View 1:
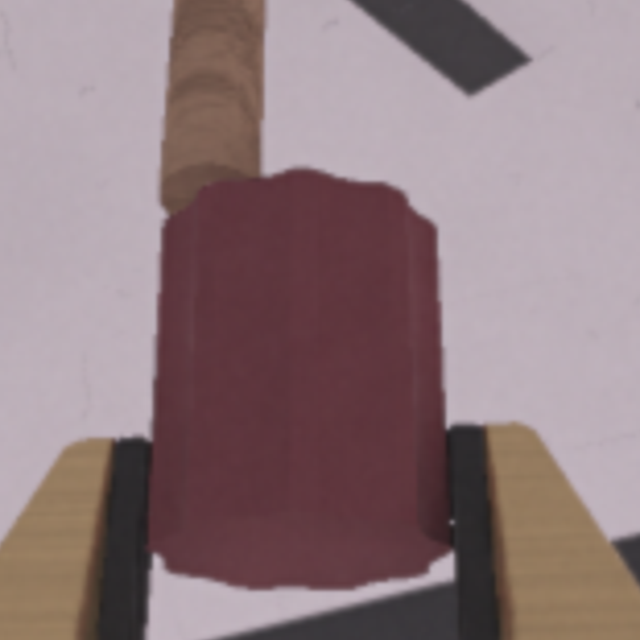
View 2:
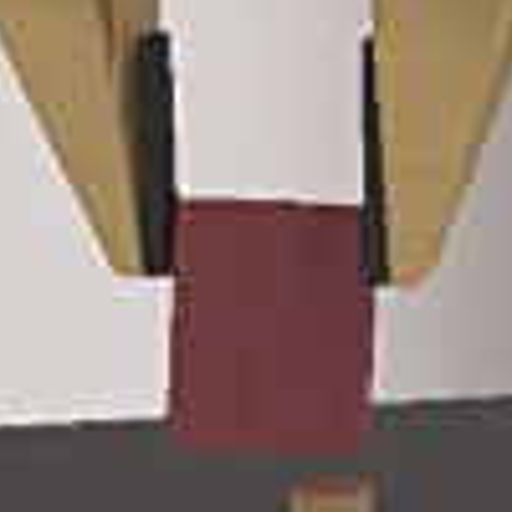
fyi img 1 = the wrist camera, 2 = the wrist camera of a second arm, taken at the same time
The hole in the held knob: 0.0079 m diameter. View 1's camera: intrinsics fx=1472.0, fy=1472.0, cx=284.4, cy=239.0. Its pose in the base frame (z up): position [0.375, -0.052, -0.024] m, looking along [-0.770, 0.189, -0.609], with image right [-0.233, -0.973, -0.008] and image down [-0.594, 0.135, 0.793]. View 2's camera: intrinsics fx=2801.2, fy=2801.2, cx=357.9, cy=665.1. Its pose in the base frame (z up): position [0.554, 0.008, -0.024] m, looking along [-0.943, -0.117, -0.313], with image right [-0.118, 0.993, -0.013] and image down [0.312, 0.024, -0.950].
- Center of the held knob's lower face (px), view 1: (299, 234)
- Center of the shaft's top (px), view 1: (209, 197)
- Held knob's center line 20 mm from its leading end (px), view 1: (298, 504)
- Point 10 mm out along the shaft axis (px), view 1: (204, 309)
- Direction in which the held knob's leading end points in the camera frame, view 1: [0.01, -0.89, 0.45]
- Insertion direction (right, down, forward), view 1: [0.01, -0.79, 0.61]
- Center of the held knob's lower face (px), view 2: (266, 446)
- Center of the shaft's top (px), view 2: (331, 486)
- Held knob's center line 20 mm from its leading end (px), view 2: (275, 237)
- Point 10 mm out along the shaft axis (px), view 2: (329, 384)
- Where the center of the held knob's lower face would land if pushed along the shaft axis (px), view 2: (267, 482)
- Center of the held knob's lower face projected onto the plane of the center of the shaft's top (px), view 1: (299, 196)
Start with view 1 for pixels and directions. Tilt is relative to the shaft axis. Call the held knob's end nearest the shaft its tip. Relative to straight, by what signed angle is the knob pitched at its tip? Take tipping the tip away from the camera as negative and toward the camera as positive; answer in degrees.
+11°
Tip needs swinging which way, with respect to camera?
Away from the camera.
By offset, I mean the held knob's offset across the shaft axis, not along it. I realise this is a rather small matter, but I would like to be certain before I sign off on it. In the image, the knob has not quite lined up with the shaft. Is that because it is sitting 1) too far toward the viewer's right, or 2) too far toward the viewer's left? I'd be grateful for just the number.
1
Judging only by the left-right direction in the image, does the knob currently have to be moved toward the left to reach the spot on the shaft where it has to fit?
Yes
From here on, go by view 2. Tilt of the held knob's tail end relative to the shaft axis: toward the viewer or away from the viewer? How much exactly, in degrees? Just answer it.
Away, 10 degrees
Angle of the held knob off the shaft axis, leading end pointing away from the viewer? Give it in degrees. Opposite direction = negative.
-10
